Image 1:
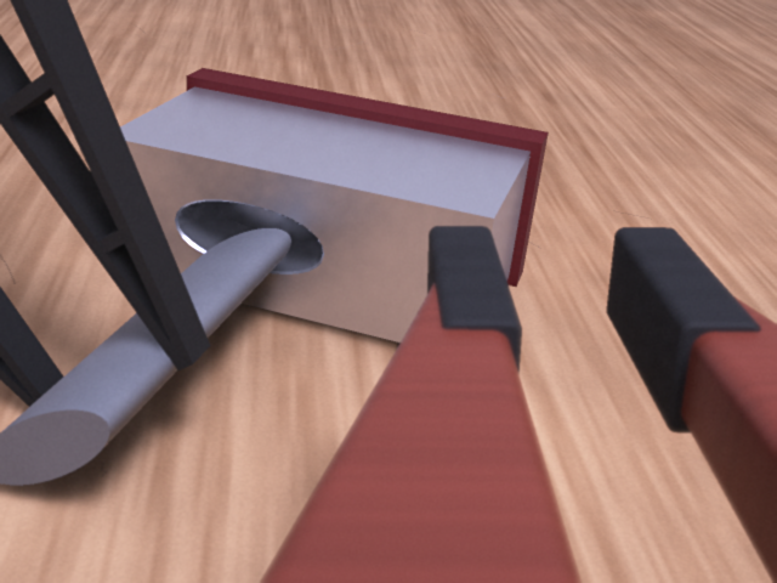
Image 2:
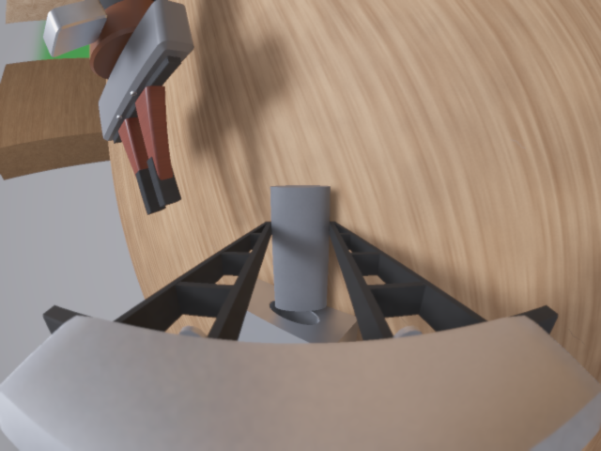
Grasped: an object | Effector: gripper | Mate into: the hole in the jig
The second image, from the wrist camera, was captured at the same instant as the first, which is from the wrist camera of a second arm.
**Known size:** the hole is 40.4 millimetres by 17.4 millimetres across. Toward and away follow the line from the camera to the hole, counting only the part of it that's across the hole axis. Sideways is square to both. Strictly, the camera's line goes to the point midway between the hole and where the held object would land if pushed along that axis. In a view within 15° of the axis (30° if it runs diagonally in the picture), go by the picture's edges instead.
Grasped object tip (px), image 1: (237, 261)
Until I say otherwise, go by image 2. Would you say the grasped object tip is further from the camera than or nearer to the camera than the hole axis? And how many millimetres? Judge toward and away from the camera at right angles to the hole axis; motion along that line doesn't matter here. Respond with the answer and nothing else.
Further, 3.9 mm
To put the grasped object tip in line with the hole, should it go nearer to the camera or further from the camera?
Nearer
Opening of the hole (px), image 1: (247, 237)
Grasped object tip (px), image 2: (300, 306)
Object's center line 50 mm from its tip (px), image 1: (133, 360)
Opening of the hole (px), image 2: (292, 311)
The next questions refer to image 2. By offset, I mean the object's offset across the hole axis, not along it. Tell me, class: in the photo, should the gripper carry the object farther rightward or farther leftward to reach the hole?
It should carry it farther leftward.
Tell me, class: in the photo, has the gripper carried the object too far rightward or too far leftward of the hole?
It has carried it too far rightward.
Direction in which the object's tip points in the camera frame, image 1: [0.30, -0.45, 0.84]
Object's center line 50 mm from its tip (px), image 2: (300, 237)
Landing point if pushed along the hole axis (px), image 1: (240, 258)
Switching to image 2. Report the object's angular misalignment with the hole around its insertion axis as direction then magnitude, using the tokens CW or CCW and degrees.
CCW 37
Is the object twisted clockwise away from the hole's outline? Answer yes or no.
No
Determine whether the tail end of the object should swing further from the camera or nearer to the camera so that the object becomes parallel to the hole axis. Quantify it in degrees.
0 degrees
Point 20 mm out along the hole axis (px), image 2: (292, 286)
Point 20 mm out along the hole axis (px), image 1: (211, 270)
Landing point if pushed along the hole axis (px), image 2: (300, 308)
